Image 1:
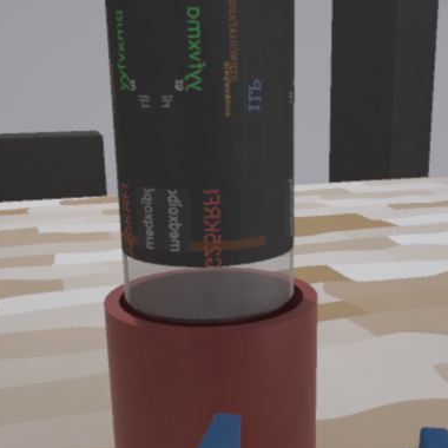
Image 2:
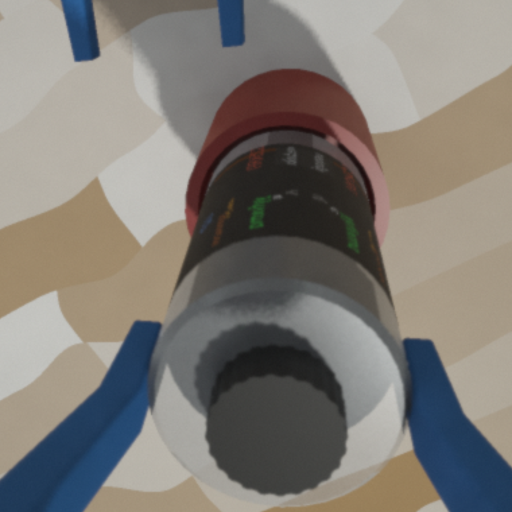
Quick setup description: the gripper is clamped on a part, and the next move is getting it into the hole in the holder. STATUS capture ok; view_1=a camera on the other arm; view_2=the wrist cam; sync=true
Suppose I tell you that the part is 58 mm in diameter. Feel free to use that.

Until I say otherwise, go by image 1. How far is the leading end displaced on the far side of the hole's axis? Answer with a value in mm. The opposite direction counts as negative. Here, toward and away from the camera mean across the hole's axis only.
-1.7
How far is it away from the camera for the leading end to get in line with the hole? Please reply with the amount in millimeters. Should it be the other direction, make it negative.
+1.7
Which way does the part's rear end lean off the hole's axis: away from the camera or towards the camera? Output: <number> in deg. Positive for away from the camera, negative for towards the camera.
0
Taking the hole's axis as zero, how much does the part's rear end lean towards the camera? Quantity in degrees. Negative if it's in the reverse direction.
0
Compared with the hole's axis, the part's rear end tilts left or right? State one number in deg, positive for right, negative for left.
0
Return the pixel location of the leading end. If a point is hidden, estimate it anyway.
[210, 296]
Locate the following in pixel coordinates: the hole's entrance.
[211, 295]
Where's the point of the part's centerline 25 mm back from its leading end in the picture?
[207, 225]
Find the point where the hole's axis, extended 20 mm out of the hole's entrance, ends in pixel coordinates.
[210, 239]
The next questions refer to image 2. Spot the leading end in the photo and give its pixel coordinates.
[286, 206]
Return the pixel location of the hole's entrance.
[285, 211]
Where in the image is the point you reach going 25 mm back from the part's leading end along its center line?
[284, 232]
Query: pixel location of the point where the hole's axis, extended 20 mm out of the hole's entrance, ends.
[284, 231]
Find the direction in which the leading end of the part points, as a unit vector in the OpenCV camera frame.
[0.11, -0.31, 0.94]
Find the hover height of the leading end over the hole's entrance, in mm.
0.2
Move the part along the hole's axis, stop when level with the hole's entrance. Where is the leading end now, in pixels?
[286, 206]
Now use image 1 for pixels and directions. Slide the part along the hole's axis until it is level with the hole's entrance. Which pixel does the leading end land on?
[210, 297]
